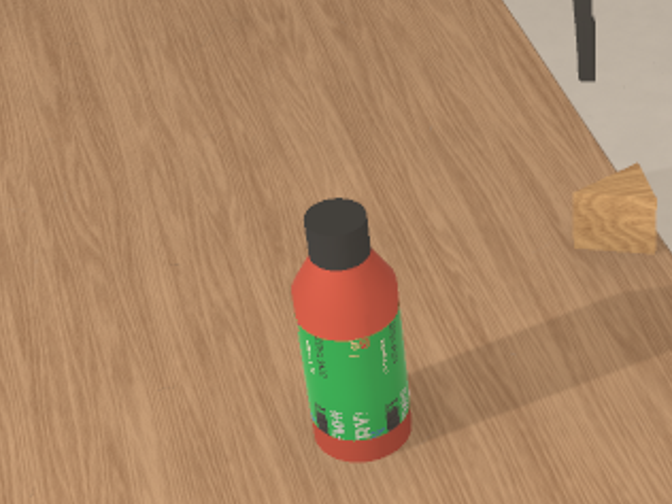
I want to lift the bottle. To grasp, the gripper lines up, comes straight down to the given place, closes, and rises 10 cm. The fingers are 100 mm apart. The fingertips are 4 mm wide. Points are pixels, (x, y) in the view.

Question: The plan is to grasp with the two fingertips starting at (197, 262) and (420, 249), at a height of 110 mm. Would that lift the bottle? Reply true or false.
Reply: true
